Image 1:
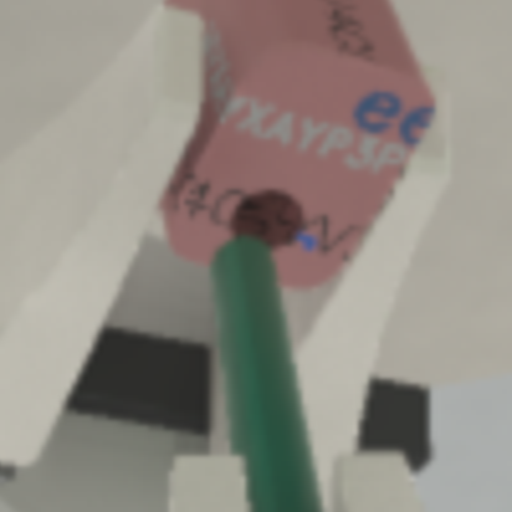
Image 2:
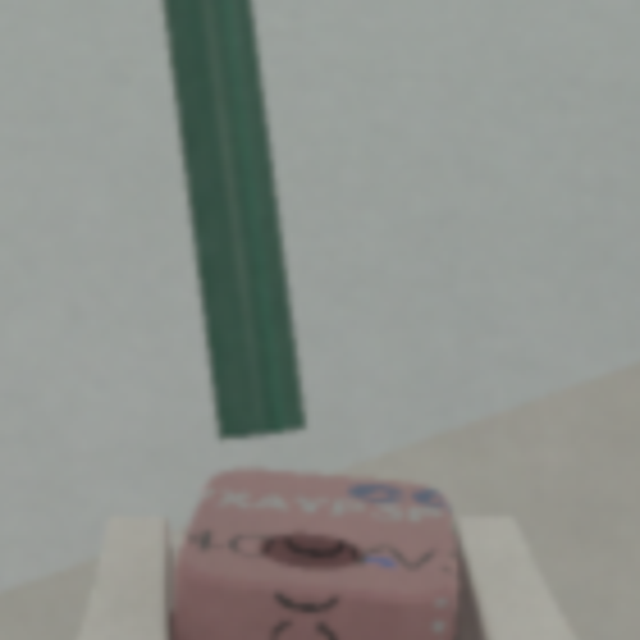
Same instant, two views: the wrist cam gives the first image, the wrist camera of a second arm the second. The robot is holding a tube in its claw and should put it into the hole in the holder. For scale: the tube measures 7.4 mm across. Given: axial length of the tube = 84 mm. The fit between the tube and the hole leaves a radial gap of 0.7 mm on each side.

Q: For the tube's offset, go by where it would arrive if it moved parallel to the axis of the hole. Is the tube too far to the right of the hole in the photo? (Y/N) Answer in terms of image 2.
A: N

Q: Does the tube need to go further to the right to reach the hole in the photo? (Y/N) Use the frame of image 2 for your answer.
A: Y

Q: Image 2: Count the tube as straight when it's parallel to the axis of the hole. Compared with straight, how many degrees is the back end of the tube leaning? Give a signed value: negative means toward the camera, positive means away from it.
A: +12.7°

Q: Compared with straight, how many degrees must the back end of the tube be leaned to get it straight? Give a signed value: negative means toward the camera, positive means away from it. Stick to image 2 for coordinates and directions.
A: -12.7°

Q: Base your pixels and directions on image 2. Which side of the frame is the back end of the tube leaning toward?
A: Left

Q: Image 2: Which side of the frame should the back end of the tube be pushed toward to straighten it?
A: Right
